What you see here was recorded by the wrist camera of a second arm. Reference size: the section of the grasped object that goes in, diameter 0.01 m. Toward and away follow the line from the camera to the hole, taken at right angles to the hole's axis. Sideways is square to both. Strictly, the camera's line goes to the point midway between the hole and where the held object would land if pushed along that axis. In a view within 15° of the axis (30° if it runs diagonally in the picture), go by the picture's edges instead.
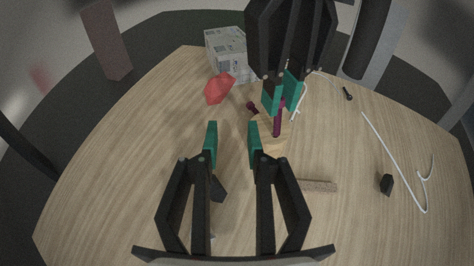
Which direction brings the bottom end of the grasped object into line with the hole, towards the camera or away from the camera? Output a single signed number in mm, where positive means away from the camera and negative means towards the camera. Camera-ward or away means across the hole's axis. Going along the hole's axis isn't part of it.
2.5
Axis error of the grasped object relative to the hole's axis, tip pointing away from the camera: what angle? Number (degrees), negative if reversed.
-8
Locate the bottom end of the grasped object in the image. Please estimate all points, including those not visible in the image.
[276, 134]
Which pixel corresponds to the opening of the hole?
[275, 134]
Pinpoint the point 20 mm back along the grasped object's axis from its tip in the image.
[277, 122]
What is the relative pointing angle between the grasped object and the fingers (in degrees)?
12
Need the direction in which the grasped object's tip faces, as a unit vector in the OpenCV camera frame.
[0.10, 0.74, 0.67]
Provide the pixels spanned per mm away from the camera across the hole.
0.6
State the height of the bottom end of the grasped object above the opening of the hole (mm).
5.3
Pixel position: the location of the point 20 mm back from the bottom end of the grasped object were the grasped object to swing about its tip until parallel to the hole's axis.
[279, 124]
